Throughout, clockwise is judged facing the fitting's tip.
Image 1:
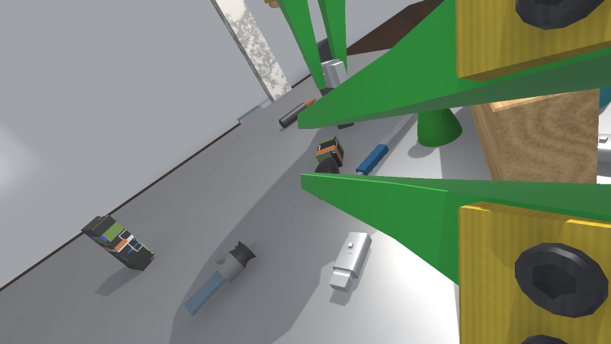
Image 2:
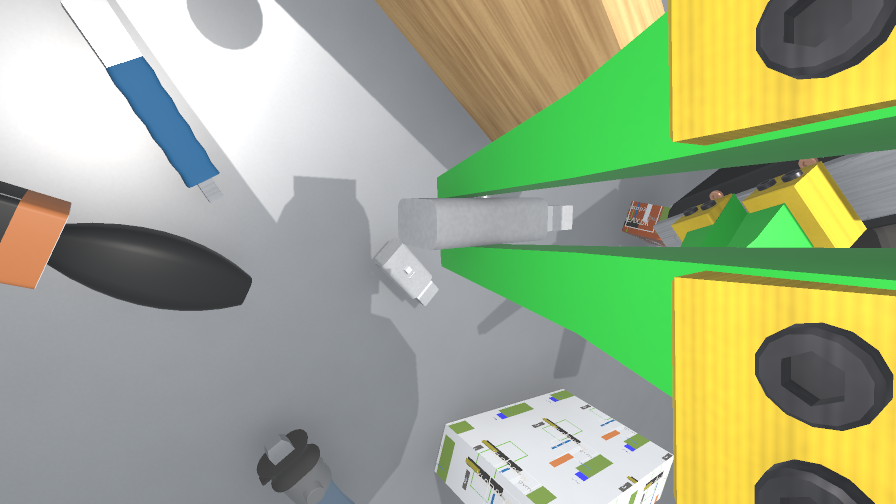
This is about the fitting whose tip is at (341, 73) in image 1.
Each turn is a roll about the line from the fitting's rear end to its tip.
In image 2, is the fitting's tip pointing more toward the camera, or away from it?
away
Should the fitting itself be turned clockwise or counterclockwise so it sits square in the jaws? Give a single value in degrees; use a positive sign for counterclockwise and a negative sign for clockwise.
-5
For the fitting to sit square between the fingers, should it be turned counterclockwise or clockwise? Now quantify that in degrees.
5° clockwise
